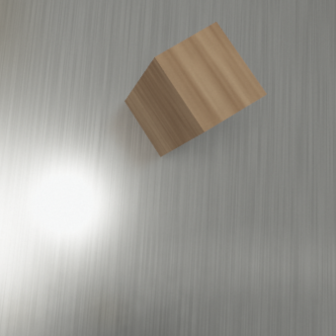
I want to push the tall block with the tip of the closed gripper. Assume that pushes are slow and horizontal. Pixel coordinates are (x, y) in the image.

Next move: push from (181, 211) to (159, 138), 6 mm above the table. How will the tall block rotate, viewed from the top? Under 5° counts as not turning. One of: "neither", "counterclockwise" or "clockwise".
clockwise
